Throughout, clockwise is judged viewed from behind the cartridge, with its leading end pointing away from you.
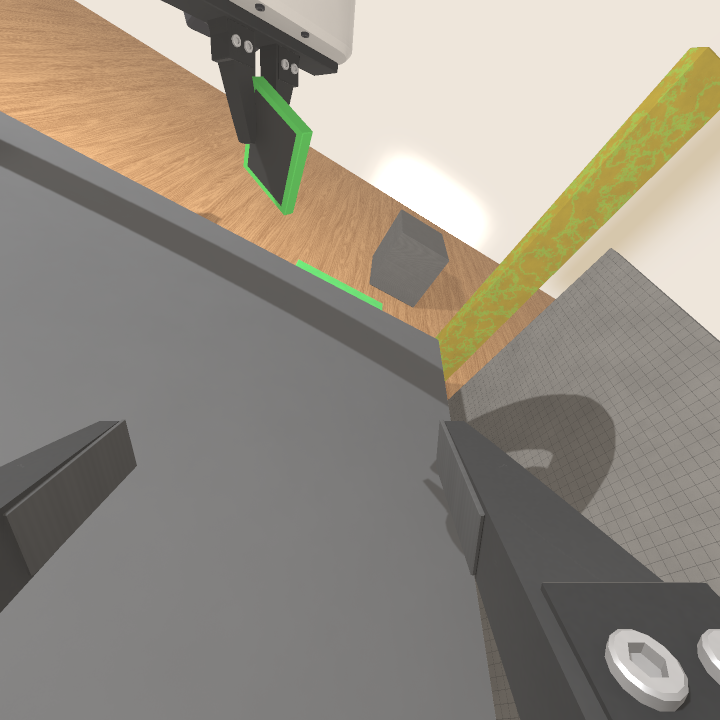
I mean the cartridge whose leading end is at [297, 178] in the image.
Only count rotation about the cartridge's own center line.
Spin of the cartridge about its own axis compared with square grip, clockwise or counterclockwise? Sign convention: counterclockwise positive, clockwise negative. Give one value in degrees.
-17
